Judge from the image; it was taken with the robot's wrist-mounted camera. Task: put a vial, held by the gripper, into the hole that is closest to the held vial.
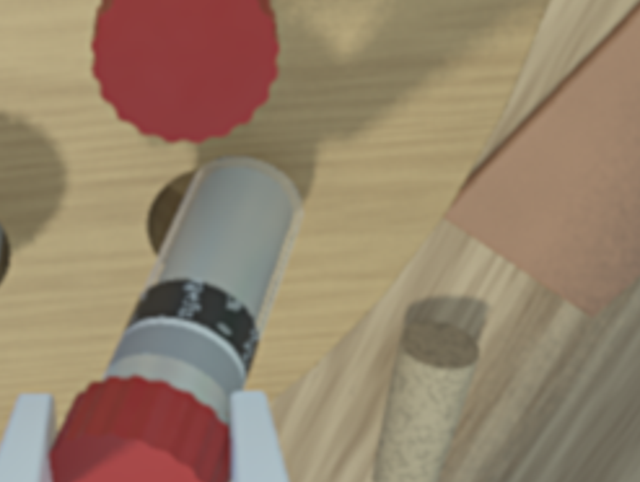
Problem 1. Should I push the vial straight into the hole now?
No. Swing the vial's back end 16° right and 7° closer to the camera, pivoting on its tip. Shift the vial 5.0 mm left and 6.0 mm farther from the camera. Then guide it straight in.
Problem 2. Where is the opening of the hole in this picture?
(215, 226)
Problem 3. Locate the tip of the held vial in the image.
(247, 199)
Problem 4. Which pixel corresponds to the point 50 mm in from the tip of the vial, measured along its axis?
(146, 453)
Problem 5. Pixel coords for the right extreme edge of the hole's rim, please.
(284, 223)
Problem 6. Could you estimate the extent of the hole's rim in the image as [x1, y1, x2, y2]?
[146, 166, 284, 283]
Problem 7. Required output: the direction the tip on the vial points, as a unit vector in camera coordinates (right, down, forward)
[0.27, -0.67, 0.70]
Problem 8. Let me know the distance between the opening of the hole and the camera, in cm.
19.3 cm
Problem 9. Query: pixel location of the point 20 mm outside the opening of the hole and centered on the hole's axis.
(217, 303)
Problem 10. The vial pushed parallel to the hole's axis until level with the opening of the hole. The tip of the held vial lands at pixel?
(246, 191)
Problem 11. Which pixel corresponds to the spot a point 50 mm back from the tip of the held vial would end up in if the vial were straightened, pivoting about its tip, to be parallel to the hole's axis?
(262, 422)
